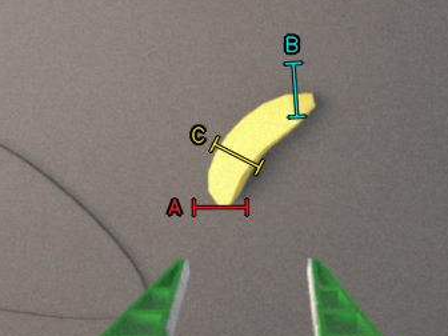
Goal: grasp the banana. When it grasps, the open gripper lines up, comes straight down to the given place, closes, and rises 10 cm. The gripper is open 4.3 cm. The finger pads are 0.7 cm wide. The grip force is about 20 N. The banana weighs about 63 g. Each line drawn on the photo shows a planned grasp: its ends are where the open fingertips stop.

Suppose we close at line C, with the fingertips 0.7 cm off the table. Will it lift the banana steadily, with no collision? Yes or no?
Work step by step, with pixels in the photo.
Open fingertips: [214, 144] and [259, 167]
Way in: clear.
The fingers overlap it by 2.1 cm from their tips.
Width at the pads: 3.1 cm
Once gripped, the pads press on it head-on.
Weight: about 63 g
Center of mass: [249, 148], 1.6 cm horizontally from the middle of where it's gripped
The pads can hold that.
Answer: Yes
